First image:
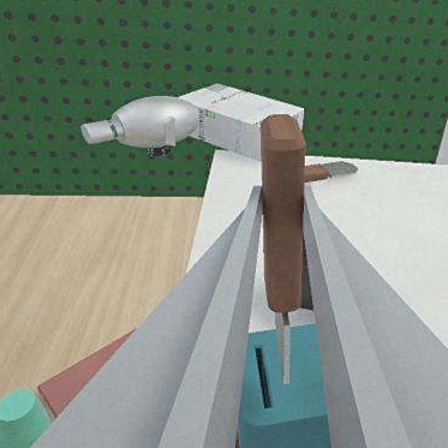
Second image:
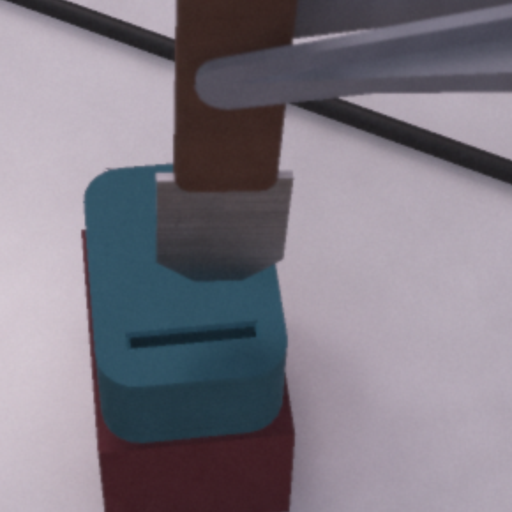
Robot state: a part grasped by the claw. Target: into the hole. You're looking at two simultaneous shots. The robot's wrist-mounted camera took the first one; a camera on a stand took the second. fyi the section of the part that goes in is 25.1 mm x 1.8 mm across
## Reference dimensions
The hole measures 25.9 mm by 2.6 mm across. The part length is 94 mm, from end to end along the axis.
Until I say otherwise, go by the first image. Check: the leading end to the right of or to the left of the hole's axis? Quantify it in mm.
6.9 mm right

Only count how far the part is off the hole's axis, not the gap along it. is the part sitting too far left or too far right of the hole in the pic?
too far right

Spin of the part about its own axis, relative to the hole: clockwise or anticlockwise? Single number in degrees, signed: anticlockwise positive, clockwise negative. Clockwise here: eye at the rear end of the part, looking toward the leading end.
-3

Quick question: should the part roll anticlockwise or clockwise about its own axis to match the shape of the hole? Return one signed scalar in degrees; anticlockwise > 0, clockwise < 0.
3

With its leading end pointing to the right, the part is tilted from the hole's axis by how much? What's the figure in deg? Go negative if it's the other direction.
0

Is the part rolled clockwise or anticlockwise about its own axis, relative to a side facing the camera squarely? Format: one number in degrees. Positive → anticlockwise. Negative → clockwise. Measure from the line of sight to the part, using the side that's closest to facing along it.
7

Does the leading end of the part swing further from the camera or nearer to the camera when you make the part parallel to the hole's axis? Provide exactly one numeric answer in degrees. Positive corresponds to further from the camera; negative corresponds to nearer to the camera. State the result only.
-1

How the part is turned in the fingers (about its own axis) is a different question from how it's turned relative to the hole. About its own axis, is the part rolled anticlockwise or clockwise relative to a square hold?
anticlockwise

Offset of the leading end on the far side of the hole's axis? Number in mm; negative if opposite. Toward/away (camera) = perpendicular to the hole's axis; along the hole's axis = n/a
-4.8

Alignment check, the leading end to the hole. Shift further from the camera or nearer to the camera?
further
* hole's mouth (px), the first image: (262, 374)
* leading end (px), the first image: (281, 365)
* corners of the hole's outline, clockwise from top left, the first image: (254, 346), (261, 345), (271, 406), (264, 407)
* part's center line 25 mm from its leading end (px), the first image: (281, 316)
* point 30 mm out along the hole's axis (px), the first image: (261, 316)
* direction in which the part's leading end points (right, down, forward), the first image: [0.00, 0.87, 0.49]
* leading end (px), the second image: (218, 279)
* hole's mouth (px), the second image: (193, 335)
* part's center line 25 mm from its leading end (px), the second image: (223, 207)
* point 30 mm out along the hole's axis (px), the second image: (192, 253)
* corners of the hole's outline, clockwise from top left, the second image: (129, 335), (254, 324), (256, 335), (130, 346)
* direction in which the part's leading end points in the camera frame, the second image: [-0.04, 0.57, 0.82]
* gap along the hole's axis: 10.9 mm
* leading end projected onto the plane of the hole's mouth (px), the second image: (218, 307)
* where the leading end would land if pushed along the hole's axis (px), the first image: (281, 385)
